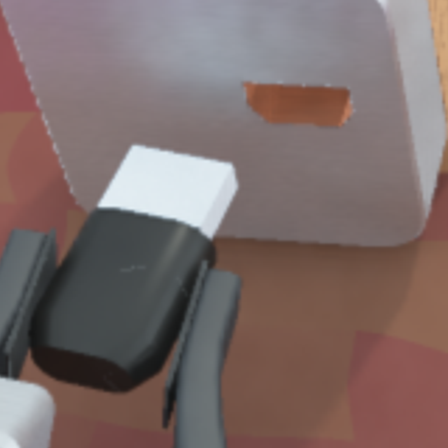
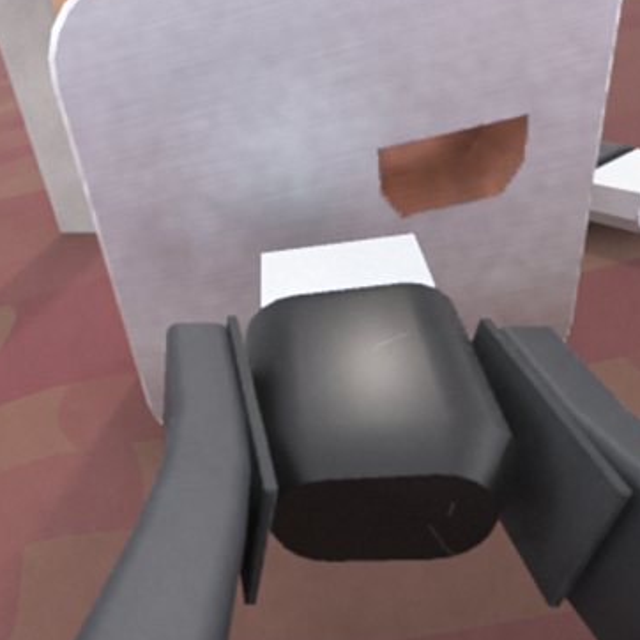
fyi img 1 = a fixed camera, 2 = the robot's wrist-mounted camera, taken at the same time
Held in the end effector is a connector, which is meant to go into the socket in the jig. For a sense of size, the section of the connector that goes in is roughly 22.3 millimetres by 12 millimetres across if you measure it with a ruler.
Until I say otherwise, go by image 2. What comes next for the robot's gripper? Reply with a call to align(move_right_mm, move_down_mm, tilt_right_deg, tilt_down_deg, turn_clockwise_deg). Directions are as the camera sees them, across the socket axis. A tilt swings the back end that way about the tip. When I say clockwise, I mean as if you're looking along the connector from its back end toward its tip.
align(19.6, -12.5, 7, -1, -2)
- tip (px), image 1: (187, 173)
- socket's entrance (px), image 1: (299, 105)
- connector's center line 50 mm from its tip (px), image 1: (86, 362)
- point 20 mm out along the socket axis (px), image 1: (277, 176)
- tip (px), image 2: (336, 278)
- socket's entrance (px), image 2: (451, 170)
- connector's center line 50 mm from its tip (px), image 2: (377, 506)
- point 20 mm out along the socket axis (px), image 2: (502, 215)
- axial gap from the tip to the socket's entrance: 15 mm
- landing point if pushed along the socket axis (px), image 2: (318, 241)
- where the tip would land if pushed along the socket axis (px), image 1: (205, 122)

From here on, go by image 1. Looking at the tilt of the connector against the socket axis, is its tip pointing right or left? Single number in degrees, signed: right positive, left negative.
7
